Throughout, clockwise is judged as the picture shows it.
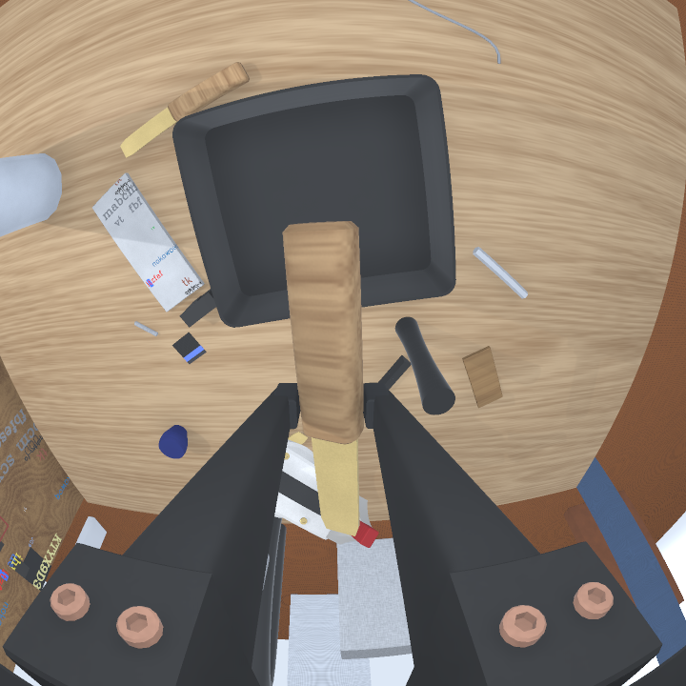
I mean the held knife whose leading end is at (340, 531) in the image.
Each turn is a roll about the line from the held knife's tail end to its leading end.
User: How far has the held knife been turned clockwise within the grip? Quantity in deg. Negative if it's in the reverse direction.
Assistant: 23
